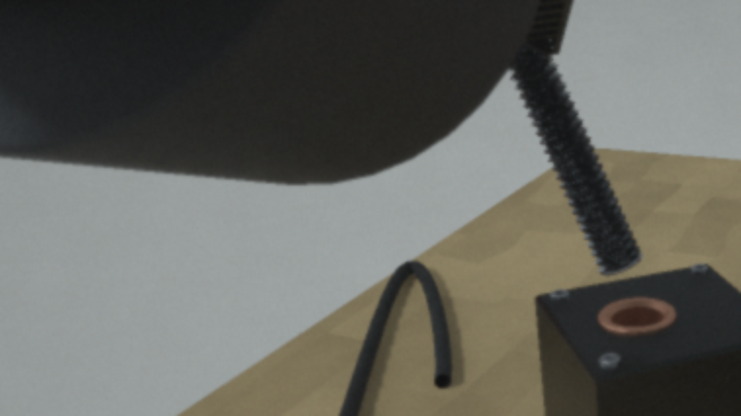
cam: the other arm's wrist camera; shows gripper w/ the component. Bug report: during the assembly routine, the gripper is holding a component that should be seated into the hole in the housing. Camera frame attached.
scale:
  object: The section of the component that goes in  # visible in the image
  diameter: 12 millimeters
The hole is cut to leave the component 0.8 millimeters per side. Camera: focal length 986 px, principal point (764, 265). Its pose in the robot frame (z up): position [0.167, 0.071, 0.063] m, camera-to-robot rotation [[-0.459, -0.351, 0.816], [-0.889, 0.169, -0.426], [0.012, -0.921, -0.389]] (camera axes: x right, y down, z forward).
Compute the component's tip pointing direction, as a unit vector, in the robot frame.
[-0.18, -0.31, -0.93]
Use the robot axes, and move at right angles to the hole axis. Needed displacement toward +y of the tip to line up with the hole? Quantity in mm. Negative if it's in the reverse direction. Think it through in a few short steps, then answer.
Move to the right ≈ 3.2 mm, along [-0.33, -0.95, 0.00]
Move further from the camera ≈ 0.6 mm, along [0.95, -0.33, 0.00]
y: 3.2 × -0.95 + 0.6 × -0.33 = -3.2 mm
Answer: -3.2
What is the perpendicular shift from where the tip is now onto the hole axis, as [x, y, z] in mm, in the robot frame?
[-0.5, -3.2, 0.0]
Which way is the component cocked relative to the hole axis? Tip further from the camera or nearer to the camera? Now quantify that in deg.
4 deg nearer
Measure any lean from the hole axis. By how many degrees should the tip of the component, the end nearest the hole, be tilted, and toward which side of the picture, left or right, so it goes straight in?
20° to the left
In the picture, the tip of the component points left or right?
right
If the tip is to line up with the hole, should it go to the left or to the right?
right
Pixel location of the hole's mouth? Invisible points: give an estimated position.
(637, 313)
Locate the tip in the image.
(622, 265)
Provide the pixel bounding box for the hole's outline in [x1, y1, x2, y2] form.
[610, 302, 663, 325]
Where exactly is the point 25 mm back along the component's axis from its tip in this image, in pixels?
(581, 175)
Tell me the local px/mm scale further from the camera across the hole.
1.7
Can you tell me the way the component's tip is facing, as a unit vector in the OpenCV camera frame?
[0.35, 0.87, 0.35]
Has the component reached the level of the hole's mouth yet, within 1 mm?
no
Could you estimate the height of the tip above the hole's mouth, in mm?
13.9
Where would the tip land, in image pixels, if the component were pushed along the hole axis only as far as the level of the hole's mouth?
(624, 315)
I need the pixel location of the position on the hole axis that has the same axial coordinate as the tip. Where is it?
(635, 263)
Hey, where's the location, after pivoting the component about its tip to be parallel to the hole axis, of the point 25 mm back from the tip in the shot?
(617, 169)
